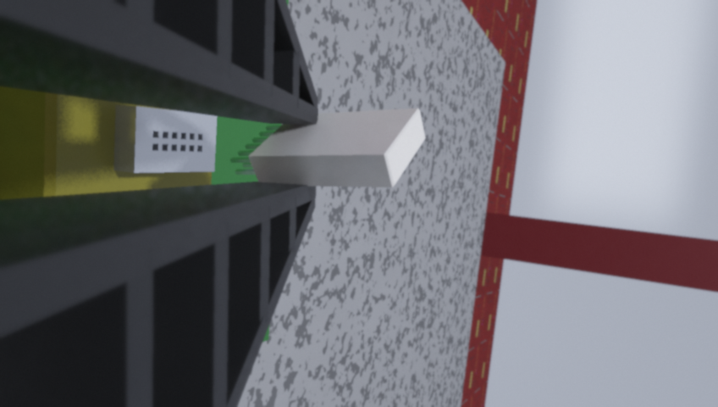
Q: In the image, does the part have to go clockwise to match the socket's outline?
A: Yes.

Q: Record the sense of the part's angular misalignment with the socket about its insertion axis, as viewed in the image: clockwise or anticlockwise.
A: anticlockwise

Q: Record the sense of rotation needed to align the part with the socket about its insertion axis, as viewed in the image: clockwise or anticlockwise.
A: clockwise

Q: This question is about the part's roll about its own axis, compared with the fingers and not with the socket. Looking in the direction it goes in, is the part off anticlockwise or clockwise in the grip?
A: anticlockwise

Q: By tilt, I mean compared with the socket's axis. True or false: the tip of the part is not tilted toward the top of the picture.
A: True
